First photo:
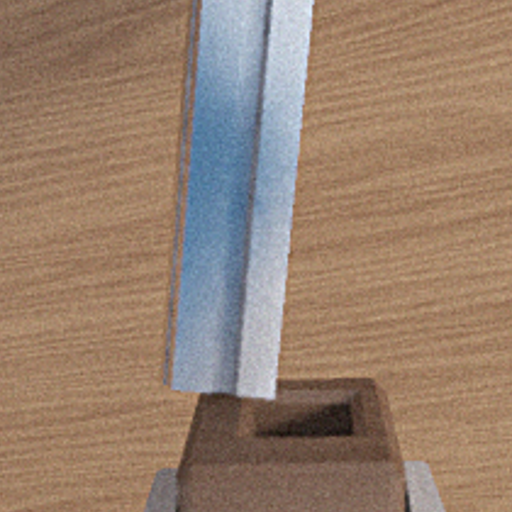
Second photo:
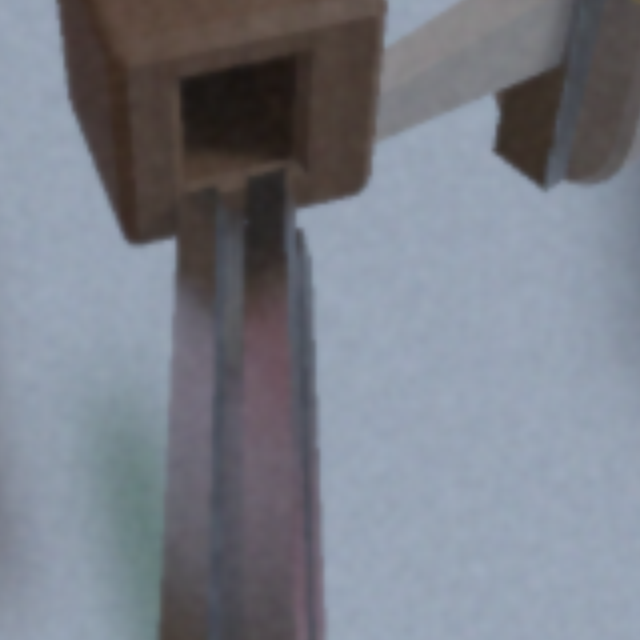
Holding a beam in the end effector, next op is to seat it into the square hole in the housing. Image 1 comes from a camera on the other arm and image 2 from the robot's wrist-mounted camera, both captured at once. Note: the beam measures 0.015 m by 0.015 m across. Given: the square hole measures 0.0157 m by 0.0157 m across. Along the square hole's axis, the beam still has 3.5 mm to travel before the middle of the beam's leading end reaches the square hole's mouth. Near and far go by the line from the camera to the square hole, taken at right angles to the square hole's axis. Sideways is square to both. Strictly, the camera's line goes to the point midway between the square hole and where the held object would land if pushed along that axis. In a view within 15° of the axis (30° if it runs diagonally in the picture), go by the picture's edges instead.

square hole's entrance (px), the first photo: [301, 412]
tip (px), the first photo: [214, 390]
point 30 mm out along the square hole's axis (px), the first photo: [299, 209]
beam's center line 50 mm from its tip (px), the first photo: [244, 40]
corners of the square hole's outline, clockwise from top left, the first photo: [253, 394], [350, 393], [356, 432], [248, 433]
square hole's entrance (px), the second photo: [242, 128]
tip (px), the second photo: [246, 228]
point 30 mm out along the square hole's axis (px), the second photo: [317, 288]
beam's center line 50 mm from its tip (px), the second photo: [246, 488]
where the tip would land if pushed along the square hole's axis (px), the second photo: [238, 211]
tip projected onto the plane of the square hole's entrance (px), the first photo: [215, 412]

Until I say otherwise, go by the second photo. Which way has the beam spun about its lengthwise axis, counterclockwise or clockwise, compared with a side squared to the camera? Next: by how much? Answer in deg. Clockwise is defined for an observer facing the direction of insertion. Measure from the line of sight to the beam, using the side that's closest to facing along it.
counterclockwise, 16.2°

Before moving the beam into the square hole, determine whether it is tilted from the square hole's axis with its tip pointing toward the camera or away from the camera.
away

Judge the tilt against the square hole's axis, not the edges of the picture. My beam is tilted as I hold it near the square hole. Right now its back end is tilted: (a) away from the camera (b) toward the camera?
b

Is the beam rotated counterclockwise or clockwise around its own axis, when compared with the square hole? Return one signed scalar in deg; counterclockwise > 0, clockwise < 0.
+15.3

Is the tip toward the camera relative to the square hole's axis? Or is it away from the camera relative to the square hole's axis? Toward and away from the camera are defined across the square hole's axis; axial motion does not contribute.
away

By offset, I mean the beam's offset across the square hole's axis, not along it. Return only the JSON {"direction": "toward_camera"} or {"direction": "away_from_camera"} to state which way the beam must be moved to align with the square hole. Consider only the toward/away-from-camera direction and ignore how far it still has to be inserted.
{"direction": "toward_camera"}

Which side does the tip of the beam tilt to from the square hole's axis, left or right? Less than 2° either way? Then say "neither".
right

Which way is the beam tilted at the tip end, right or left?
Right

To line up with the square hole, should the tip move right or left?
right
